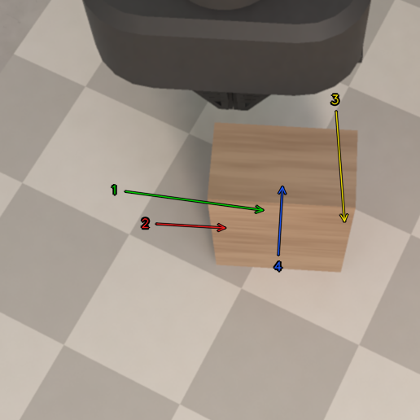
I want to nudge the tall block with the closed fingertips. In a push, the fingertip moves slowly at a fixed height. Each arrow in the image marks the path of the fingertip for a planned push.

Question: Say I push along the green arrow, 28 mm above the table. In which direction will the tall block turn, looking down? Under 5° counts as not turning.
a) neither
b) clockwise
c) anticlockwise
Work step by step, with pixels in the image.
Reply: The push goes from (125, 191) to (262, 210).
In the image, it goes mostly right.
The center of mass is at (282, 202). Projected to the push's height, it's at (281, 212).
The push's line passes through the center of mass.
Pushing right, through the center of mass, slides it with almost no turn.
Answer: a
